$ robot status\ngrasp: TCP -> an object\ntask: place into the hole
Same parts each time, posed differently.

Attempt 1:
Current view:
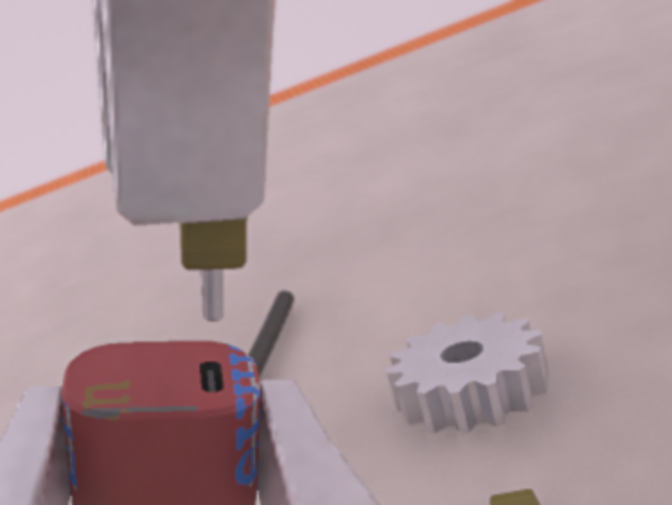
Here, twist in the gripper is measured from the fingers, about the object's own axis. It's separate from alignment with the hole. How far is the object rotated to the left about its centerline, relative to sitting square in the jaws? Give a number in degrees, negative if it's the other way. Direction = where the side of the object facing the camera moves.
+6
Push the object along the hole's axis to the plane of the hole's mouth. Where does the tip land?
(212, 375)
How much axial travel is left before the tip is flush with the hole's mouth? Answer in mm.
9.3 mm

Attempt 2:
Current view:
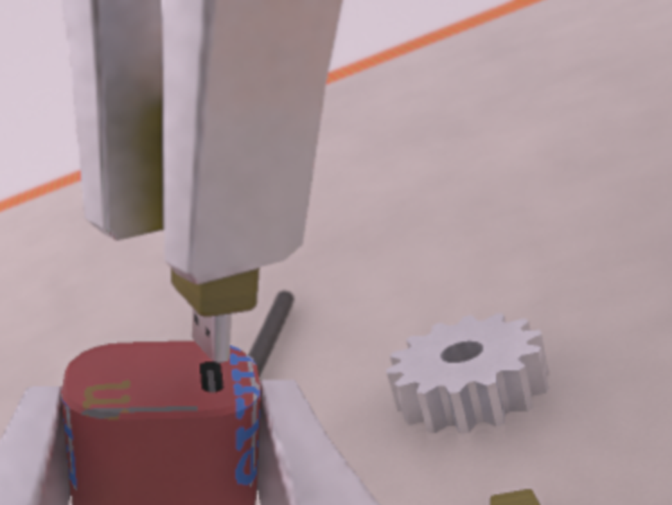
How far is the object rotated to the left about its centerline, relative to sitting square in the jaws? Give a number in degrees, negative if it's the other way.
+14
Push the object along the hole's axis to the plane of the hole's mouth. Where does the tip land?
(210, 376)
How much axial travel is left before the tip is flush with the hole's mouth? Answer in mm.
3.9 mm

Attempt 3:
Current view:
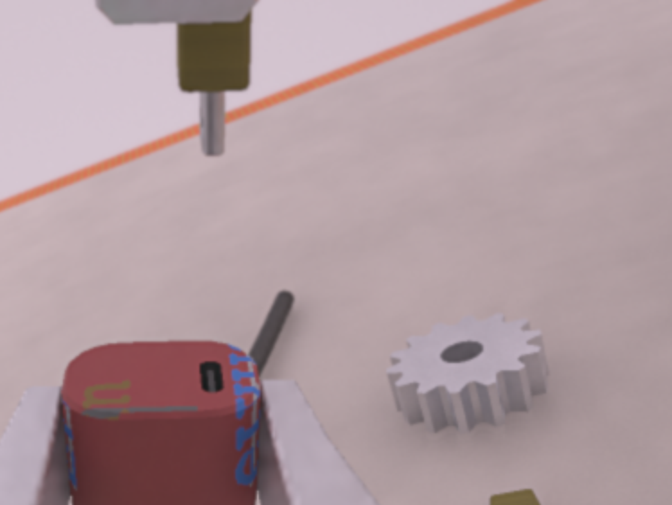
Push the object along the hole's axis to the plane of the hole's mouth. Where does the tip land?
(211, 376)
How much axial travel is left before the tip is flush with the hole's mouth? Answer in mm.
28.9 mm

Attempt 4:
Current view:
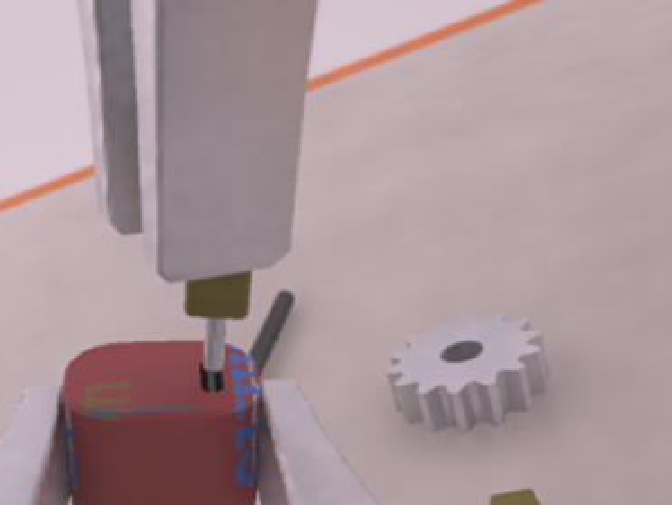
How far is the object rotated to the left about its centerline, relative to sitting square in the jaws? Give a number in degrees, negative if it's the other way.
+25
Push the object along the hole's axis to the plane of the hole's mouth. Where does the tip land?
(213, 384)
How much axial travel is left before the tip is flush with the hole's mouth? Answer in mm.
3.2 mm

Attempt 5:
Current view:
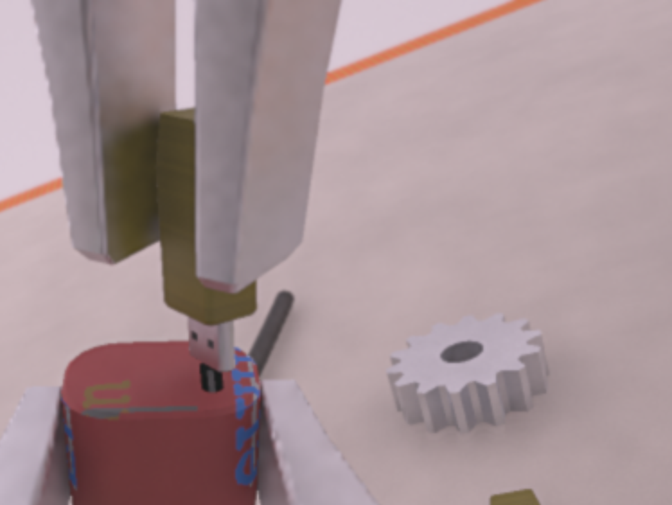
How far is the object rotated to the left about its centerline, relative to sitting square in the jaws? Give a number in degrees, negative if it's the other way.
+24
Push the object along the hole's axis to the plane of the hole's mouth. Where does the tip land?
(211, 376)
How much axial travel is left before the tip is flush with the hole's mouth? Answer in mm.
2.0 mm

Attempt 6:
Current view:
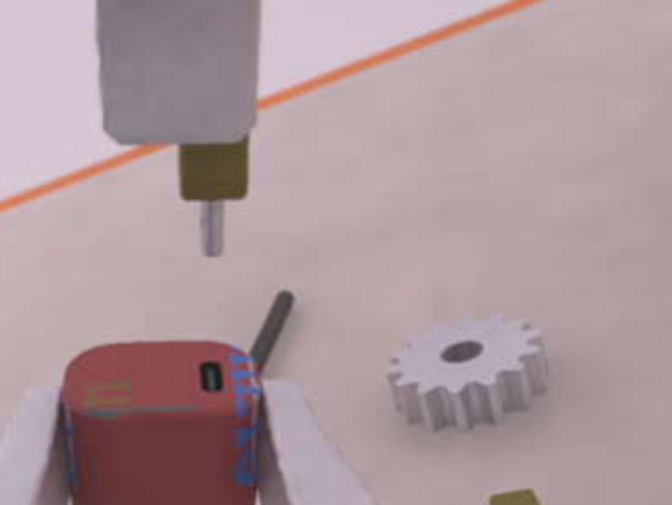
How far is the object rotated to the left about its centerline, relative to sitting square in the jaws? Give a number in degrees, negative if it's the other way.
0
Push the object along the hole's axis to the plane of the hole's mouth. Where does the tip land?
(211, 376)
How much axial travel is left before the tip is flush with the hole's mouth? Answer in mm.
17.4 mm

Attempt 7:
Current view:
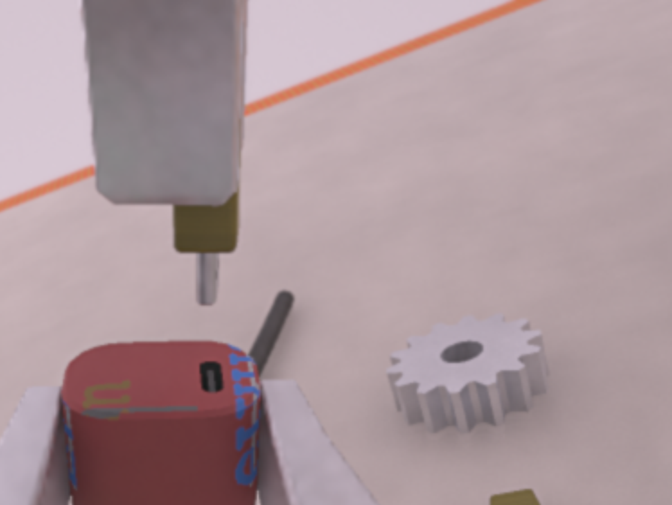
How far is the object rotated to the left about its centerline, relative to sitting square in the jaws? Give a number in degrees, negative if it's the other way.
0
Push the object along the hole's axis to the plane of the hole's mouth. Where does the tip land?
(207, 362)
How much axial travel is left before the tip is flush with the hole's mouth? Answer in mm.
9.5 mm

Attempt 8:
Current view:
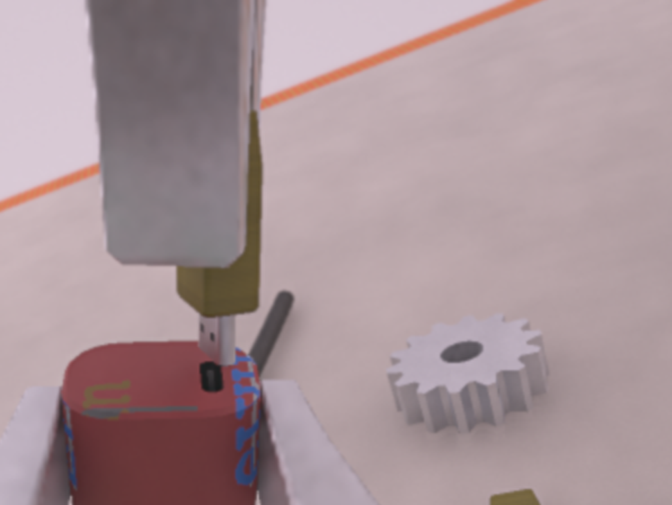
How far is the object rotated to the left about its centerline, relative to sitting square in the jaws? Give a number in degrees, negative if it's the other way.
-28
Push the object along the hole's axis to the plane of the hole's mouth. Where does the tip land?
(216, 368)
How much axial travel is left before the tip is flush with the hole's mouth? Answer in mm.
1.8 mm
